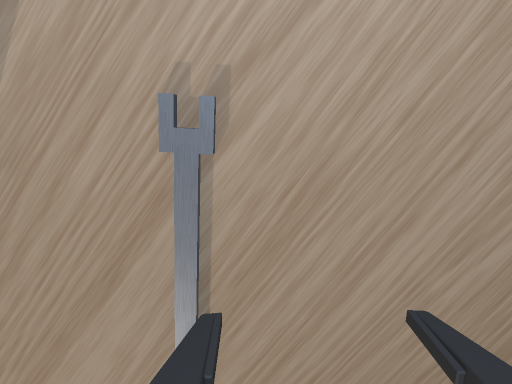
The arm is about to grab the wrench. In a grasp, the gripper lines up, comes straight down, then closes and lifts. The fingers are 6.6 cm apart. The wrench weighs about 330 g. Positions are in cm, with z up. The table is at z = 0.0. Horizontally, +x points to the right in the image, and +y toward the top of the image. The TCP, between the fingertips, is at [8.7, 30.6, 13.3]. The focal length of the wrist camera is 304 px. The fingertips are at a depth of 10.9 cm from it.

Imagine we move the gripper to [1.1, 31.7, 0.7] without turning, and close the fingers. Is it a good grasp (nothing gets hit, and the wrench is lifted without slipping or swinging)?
Yes.
